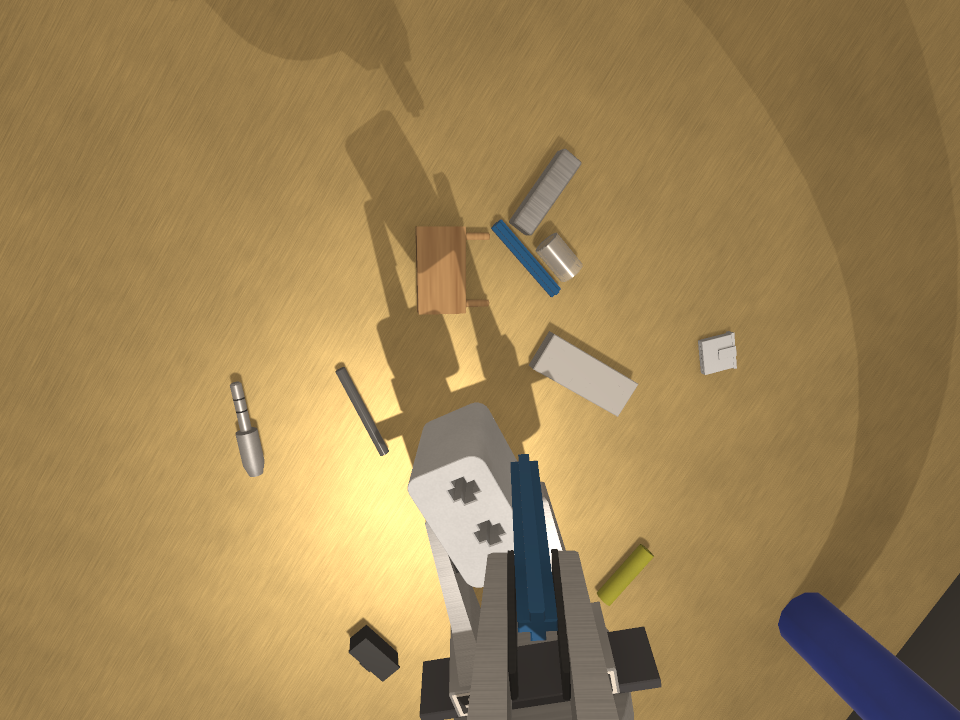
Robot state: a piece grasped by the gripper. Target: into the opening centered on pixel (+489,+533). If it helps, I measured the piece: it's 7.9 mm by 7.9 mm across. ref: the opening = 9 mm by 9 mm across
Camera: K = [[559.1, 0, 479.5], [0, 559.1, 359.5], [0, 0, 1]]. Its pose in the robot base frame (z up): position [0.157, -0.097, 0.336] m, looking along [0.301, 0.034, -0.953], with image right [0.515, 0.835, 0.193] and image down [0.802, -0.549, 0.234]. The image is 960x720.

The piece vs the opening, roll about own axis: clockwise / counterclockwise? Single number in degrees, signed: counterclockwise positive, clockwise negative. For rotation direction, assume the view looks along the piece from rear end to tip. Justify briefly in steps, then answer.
Across its tip, its midline runs from x=510, y=465 to x=537, y=464
Matched to the opening, that would run from x=511, y=470 to x=536, y=460
So it's rolled about 22° clockwise
=> -22
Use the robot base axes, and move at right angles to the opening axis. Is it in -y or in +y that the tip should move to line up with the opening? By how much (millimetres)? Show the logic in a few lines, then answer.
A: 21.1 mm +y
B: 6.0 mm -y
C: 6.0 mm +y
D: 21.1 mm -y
Move right ≈ -10.6 mm, along [0.49, 0.84, 0.23]
Move away from the camera ≈ 26.0 mm, along [0.87, -0.47, -0.14]
y: -10.6 × 0.84 + 26.0 × -0.47 = -21.1 mm
=> D
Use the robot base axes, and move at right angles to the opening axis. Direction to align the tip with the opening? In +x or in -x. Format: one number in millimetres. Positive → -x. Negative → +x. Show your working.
Move right ≈ -10.6 mm, along [0.49, 0.84, 0.23]
Move away from the camera ≈ 26.0 mm, along [0.87, -0.47, -0.14]
x: -10.6 × 0.49 + 26.0 × 0.87 = 17.4 mm
=> -17.4
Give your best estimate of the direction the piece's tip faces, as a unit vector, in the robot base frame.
[-0.01, 0.26, -0.97]
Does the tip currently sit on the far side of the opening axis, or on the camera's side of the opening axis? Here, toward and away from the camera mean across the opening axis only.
Camera's side
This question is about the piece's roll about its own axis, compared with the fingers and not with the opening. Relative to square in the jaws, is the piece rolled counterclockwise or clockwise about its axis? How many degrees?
0°
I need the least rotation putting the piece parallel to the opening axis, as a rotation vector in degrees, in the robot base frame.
[1, 0, 0]
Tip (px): x=524, y=465
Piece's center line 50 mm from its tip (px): x=535, y=598
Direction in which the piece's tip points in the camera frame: [0.03, -0.38, 0.93]
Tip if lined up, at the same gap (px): x=489, y=537
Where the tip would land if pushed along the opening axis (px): x=523, y=461
